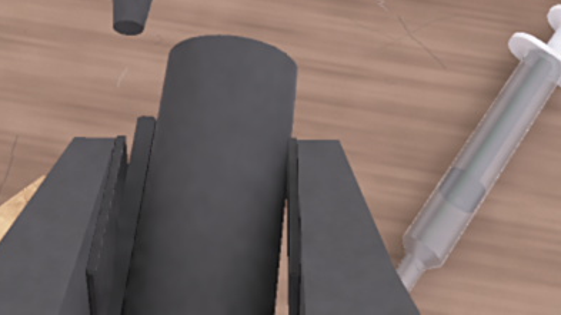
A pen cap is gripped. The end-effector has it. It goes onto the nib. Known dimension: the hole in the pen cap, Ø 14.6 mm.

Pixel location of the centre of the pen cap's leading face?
(233, 62)
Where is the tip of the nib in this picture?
(128, 28)
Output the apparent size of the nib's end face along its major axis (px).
31 px
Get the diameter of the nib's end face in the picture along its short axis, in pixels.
15 px
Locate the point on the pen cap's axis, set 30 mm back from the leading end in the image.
(202, 290)
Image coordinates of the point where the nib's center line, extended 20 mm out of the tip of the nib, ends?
(108, 170)
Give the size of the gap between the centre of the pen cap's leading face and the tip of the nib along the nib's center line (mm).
2.0 mm
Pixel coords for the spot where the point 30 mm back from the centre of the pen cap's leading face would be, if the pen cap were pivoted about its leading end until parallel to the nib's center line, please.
(220, 287)
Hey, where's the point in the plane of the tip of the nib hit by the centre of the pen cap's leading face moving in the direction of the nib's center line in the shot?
(234, 49)
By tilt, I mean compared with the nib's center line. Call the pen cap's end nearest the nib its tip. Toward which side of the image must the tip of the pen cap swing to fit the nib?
Left
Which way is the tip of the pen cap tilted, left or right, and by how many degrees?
Right, 4 degrees
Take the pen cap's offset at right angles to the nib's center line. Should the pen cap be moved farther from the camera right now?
No
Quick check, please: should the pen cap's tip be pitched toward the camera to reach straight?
No
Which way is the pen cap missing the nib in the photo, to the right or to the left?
It's missing it to the right.
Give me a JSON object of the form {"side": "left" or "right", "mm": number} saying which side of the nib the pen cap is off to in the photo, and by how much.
{"side": "right", "mm": 14.8}
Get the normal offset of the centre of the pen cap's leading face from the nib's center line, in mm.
15.3 mm
